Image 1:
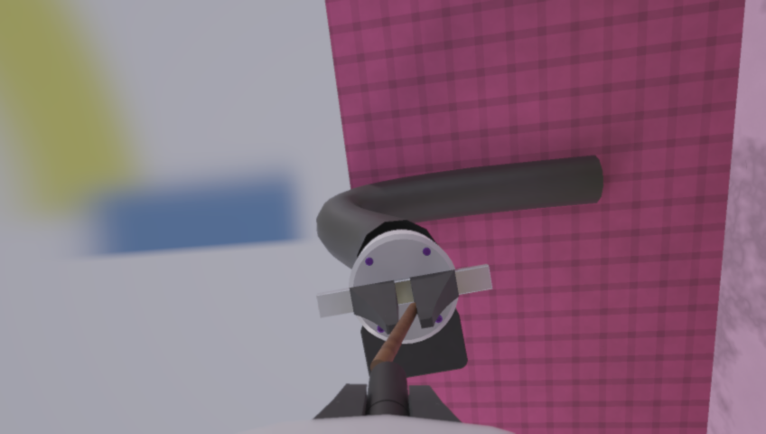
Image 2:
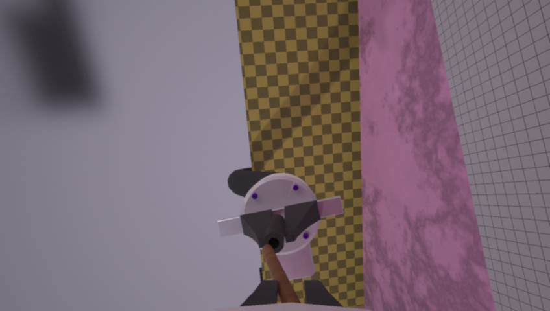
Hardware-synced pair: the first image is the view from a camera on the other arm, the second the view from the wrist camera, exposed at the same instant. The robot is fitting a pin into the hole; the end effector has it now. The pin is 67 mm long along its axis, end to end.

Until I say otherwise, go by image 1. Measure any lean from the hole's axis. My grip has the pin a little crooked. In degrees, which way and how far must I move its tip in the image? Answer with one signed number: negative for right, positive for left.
-12°

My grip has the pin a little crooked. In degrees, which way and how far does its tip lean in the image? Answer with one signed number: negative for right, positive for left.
12°

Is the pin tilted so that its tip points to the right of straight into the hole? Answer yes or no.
no

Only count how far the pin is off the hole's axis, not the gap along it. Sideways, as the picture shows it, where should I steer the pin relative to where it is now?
Further right

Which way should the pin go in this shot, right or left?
It should go right.

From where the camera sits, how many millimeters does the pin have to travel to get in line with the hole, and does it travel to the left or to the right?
2.9 mm, to the right

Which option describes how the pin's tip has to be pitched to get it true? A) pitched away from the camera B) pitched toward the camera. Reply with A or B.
B
